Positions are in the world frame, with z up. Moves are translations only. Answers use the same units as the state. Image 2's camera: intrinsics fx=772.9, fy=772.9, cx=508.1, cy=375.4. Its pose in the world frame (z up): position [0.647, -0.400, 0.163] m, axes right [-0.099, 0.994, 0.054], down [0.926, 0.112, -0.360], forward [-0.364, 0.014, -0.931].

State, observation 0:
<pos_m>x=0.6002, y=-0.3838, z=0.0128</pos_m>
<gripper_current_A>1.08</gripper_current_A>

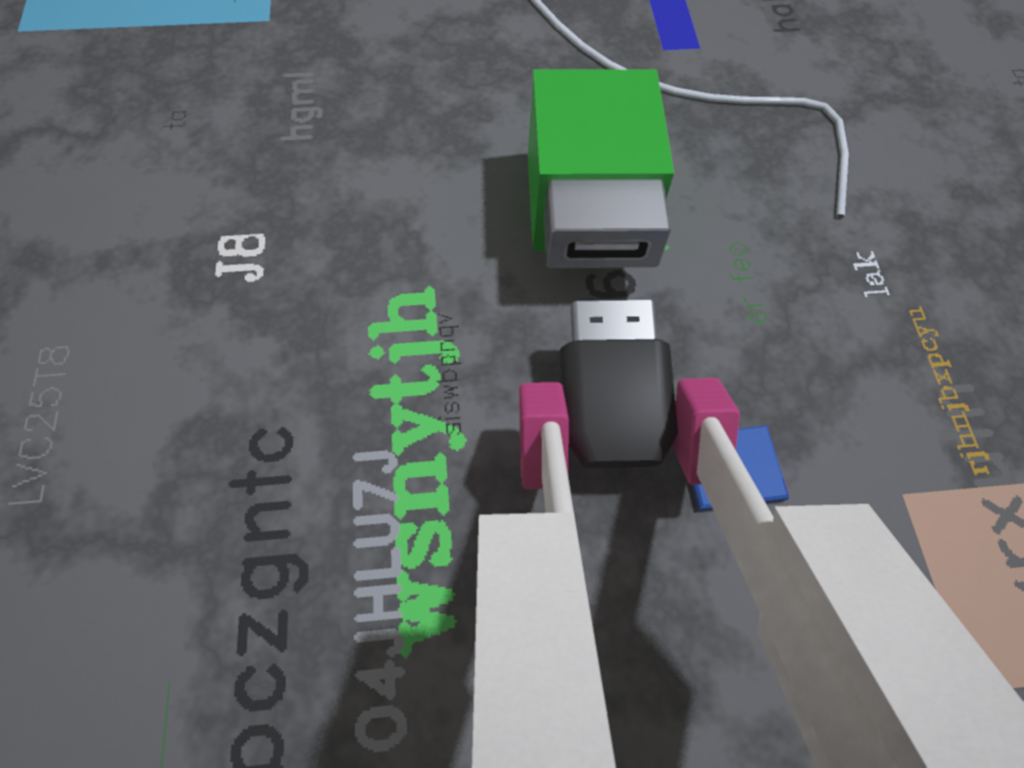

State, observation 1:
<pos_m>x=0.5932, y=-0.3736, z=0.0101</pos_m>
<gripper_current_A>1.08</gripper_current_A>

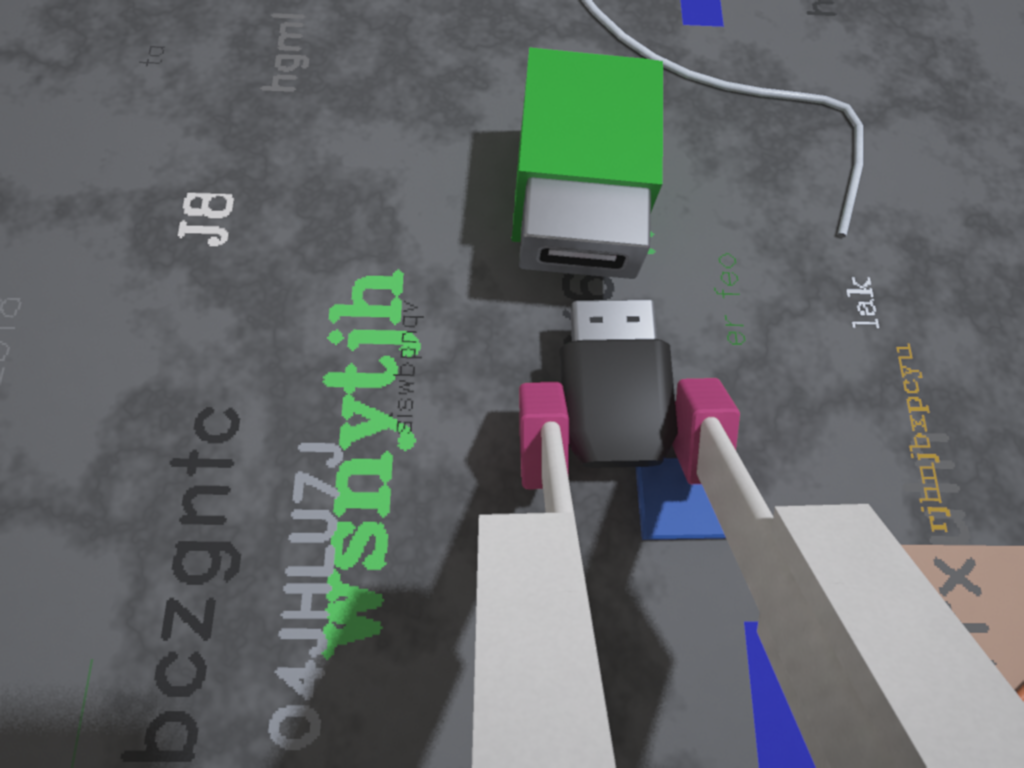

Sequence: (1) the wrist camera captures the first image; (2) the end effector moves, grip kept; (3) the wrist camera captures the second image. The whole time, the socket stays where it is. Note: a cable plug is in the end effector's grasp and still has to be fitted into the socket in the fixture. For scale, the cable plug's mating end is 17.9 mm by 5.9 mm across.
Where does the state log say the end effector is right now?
x=0.5932, y=-0.3736, z=0.0101

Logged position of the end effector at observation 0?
x=0.6002, y=-0.3838, z=0.0128

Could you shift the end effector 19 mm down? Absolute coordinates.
x=0.5932, y=-0.3736, z=-0.0089

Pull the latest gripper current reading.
1.08 A
